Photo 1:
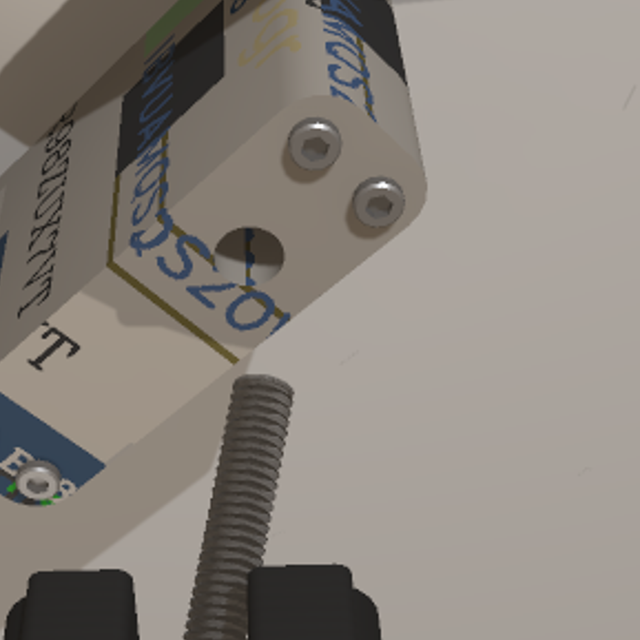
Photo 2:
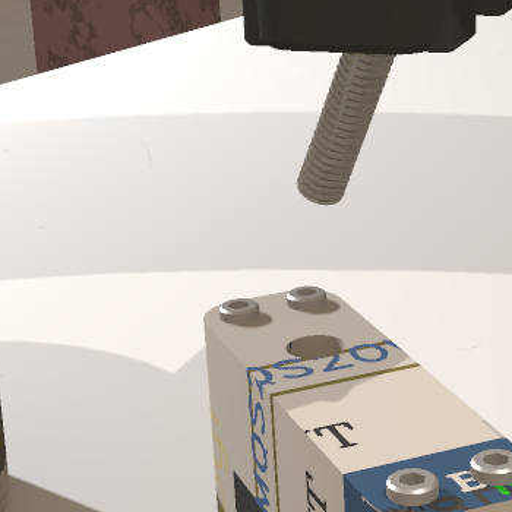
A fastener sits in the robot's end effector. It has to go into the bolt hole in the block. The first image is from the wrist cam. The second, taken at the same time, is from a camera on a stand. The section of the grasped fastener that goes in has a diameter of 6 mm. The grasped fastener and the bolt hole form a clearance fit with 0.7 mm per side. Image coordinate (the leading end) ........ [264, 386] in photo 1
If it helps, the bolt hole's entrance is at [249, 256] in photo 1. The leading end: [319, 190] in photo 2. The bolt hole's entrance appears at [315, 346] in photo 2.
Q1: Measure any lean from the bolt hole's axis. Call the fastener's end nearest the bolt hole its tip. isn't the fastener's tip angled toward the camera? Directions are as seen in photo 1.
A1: yes
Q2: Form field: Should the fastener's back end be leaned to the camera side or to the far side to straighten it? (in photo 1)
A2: The back end should be leaned 25.5° to the camera side.
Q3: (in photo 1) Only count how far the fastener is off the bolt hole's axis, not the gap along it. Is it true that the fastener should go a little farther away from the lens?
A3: No
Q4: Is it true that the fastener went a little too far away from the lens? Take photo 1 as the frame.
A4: Yes
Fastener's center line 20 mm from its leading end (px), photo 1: [225, 587]
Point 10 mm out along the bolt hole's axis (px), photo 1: [250, 314]
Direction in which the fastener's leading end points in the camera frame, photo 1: [0.18, -0.92, 0.36]
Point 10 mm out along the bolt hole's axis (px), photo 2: [311, 269]
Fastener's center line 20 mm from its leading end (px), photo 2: [367, 56]
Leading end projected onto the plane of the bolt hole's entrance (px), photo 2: [327, 344]
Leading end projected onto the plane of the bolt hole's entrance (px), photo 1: [259, 265]
